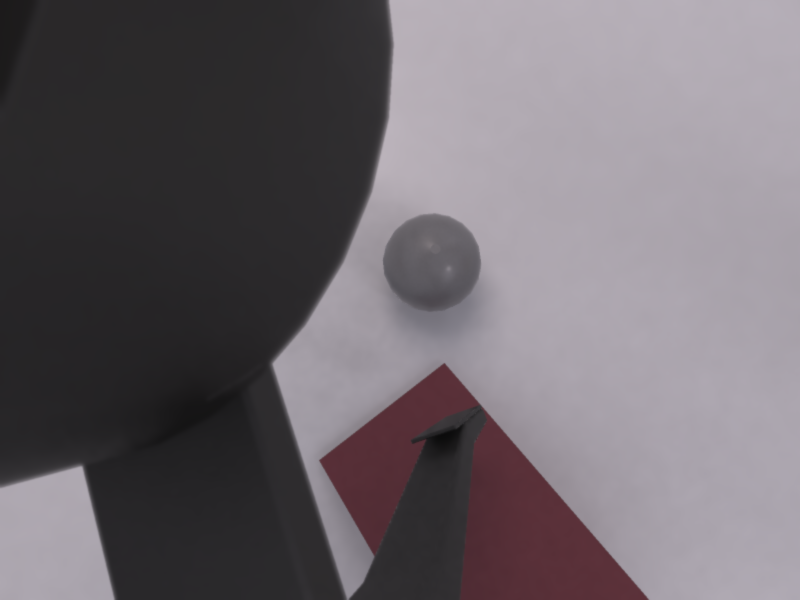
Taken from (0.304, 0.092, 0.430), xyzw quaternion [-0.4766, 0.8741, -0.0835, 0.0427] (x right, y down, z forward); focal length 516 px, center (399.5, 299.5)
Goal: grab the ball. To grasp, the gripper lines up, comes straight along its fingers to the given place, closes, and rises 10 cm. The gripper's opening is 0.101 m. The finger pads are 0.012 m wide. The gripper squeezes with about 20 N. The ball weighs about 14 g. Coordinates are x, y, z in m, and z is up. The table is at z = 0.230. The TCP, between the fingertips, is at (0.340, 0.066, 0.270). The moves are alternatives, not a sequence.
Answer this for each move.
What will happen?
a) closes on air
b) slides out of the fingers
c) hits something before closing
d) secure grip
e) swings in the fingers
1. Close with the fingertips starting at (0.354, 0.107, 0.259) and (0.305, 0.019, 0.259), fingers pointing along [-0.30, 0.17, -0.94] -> b
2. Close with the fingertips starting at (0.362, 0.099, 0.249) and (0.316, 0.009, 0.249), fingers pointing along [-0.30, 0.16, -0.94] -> d
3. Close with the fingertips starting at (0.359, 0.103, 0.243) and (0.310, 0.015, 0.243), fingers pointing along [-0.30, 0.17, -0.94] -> d
